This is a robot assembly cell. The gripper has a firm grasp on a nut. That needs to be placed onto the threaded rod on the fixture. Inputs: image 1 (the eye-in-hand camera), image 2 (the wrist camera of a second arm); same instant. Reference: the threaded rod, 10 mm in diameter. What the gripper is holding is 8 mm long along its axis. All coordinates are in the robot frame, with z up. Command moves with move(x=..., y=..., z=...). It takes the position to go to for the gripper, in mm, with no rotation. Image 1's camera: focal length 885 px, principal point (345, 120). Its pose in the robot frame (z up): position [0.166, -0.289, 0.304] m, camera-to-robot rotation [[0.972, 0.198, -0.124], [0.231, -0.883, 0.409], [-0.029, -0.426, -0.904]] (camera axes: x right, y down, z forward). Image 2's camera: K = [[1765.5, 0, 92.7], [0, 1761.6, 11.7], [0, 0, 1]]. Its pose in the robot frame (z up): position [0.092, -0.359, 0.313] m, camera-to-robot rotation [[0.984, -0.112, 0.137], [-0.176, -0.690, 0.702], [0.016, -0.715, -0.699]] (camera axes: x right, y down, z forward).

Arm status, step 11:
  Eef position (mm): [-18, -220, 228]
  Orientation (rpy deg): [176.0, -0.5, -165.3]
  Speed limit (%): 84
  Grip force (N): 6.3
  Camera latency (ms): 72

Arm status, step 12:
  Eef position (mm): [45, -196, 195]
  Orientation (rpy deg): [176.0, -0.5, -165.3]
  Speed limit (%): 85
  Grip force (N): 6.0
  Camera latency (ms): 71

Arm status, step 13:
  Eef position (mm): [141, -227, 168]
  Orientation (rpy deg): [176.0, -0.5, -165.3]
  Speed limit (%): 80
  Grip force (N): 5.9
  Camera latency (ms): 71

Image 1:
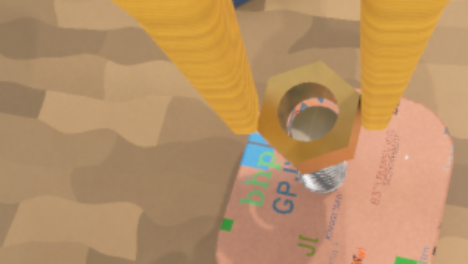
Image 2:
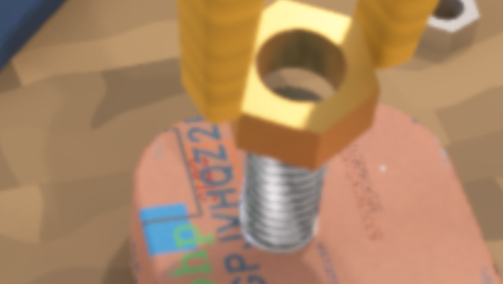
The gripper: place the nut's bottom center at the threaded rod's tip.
move(x=141, y=-227, z=166)
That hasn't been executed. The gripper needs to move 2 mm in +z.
move(x=141, y=-227, z=170)
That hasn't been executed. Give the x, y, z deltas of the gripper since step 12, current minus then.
[96, -31, -27]
